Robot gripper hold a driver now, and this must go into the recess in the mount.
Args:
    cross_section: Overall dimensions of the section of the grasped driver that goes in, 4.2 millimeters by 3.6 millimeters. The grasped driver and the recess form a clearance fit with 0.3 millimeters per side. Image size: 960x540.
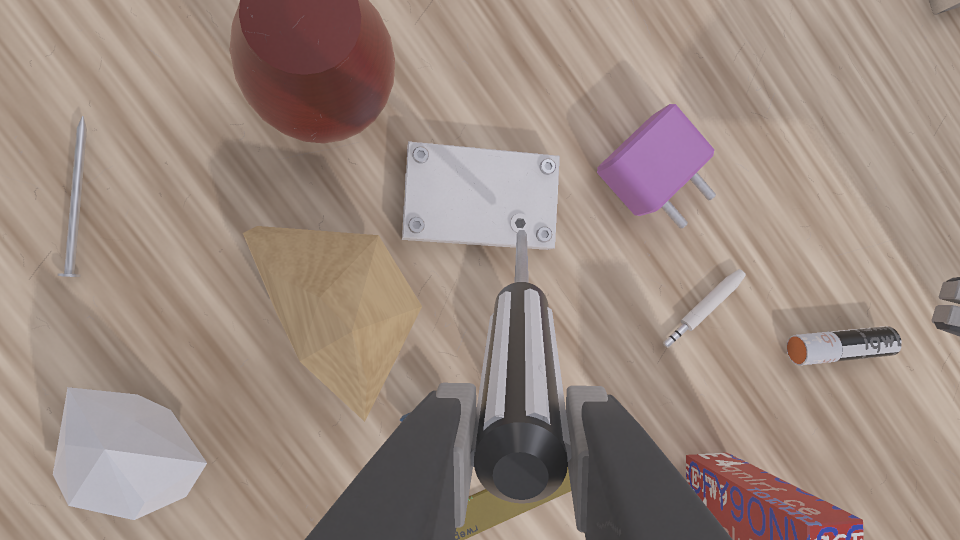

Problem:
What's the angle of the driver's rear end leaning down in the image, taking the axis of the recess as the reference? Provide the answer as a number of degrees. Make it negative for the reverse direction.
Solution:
18.0

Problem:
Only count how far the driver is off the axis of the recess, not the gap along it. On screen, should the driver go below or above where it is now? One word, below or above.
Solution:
above

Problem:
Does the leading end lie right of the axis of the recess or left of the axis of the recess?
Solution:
Left

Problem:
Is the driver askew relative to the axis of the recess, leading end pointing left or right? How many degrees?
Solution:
Right, 12.6°

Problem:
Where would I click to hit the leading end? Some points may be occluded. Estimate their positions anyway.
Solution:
(521, 234)

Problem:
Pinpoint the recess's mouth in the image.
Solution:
(520, 223)

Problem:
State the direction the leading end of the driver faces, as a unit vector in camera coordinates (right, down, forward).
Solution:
[0.07, -0.29, 0.96]

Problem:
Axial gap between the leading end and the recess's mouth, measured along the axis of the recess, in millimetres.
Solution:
Can't tell exactly from nearly end-on: probably 7 to 33 mm. A side view would help.

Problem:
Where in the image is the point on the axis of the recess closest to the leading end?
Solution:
(526, 220)

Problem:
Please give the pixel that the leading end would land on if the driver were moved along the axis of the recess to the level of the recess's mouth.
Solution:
(515, 236)

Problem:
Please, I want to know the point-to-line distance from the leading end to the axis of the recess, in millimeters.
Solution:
6.1 mm
